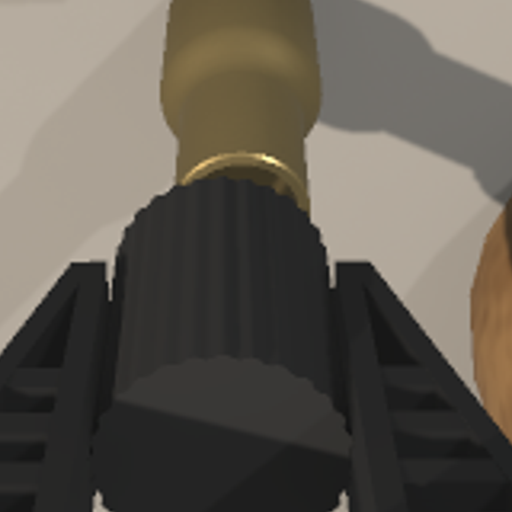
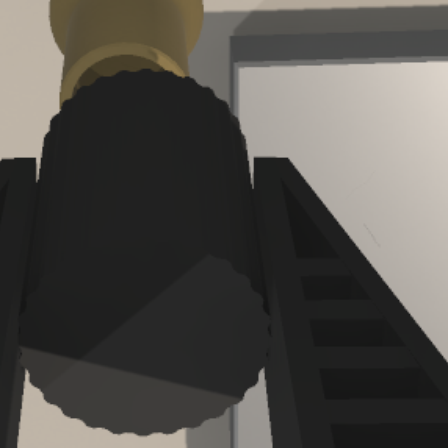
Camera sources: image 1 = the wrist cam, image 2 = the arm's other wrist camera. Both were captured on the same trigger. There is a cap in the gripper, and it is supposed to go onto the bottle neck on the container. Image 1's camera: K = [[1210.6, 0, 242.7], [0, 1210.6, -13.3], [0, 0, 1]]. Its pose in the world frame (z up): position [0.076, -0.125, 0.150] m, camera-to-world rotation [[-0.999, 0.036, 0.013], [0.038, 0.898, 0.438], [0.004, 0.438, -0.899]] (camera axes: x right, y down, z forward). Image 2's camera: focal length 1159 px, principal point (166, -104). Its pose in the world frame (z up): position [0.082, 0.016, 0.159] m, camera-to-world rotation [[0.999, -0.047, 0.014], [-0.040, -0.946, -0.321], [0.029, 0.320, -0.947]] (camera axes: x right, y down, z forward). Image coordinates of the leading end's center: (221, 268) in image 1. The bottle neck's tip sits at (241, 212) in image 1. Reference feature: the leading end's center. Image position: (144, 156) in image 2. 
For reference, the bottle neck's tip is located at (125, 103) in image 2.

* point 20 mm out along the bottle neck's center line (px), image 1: (242, 344)
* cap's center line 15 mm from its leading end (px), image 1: (221, 370)
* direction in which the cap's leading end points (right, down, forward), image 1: [-0.02, -0.38, 0.92]
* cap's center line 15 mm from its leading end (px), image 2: (144, 253)
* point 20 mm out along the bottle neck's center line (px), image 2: (124, 206)
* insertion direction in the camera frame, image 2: [-0.03, -0.32, 0.95]
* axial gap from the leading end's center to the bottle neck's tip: 10.1 mm
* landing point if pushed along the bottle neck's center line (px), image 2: (143, 108)
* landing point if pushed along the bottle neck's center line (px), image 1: (222, 207)
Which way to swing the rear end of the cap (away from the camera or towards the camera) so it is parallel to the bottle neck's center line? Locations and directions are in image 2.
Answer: towards
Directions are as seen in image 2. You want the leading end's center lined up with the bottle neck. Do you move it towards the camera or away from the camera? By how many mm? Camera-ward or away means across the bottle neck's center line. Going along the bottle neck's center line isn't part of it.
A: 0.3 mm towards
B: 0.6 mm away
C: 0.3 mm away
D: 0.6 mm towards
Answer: D
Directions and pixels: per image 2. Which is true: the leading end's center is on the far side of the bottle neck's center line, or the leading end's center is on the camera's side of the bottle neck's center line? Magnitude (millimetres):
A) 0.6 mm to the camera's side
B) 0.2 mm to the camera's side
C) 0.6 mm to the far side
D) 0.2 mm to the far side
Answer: C
